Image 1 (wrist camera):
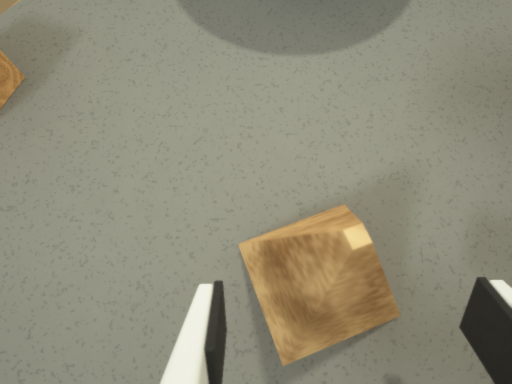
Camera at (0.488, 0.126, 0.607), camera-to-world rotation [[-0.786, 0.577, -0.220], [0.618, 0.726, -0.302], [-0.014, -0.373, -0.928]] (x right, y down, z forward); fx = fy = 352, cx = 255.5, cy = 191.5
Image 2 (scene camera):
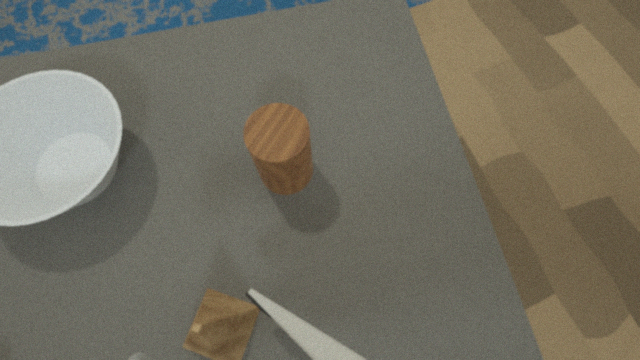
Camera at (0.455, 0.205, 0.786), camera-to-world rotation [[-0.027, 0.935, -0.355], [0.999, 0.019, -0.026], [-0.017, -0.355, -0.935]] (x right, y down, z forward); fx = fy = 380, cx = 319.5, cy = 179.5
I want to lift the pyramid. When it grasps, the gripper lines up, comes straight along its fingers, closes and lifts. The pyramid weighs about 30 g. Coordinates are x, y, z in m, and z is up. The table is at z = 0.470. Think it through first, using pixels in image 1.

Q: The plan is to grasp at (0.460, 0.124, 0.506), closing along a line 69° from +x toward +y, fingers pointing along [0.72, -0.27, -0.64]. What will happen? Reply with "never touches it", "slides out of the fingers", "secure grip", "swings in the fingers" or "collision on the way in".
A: Open fingertips: (295, 165) and (379, 380)
Their height above the table: 0.036 m
Way in: clear.
The fingers overlap it by 0.016 m from their tips.
Width at the pads: 0.025 m
Once gripped, the pads press on it about 20° from head-on.
Weight: about 30 g
Center of mass: (323, 270)
The pads can hold that.
Answer: secure grip
